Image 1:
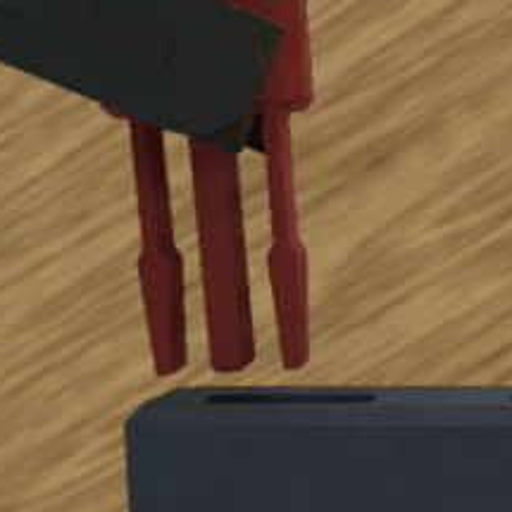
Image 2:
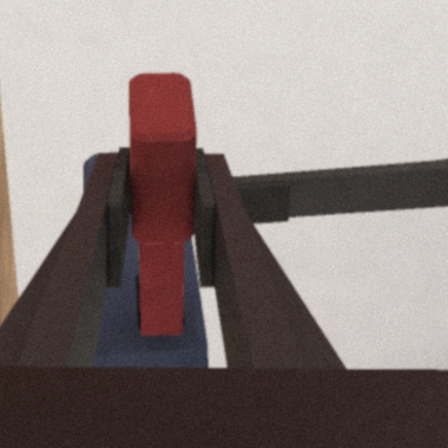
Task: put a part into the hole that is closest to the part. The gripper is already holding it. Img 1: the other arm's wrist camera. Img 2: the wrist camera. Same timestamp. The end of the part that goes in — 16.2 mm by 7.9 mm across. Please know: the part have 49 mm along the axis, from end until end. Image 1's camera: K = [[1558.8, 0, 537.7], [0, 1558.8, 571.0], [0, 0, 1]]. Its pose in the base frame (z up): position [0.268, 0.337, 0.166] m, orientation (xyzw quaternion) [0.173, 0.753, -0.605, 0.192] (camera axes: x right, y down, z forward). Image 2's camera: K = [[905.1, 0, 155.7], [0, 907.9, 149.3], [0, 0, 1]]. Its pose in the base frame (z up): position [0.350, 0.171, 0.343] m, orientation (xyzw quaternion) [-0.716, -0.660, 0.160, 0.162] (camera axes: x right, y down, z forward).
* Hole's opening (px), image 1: (289, 398)
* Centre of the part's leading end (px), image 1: (234, 367)
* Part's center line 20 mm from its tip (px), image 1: (215, 168)
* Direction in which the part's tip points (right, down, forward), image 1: [0.04, 0.97, 0.26]
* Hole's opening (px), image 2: (159, 299)
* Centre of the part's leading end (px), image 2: (160, 307)
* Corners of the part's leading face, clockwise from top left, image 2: (139, 281), (178, 280), (182, 334), (141, 335)
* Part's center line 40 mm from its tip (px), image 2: (161, 143)
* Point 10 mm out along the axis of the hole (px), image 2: (156, 262)
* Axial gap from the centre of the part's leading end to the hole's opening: 3.2 mm
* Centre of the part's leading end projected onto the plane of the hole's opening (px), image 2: (161, 319)
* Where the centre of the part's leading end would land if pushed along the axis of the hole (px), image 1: (235, 398)

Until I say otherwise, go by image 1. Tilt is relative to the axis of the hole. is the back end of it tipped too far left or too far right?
left

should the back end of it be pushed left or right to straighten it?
right

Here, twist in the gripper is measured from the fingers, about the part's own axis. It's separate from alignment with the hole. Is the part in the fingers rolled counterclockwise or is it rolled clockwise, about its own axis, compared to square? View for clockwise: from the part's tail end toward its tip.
Counterclockwise

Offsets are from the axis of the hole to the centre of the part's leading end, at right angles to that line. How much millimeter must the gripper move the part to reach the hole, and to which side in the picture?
5.5 mm to the right

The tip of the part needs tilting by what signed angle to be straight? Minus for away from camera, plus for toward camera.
+2.4°

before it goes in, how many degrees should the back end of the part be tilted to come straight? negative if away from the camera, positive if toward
-2.4°

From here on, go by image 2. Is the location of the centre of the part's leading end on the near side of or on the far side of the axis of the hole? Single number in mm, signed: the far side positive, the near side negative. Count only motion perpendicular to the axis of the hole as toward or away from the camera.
-5.6

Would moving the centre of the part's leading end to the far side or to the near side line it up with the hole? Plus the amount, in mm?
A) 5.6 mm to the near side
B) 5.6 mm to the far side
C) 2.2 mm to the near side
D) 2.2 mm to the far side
B
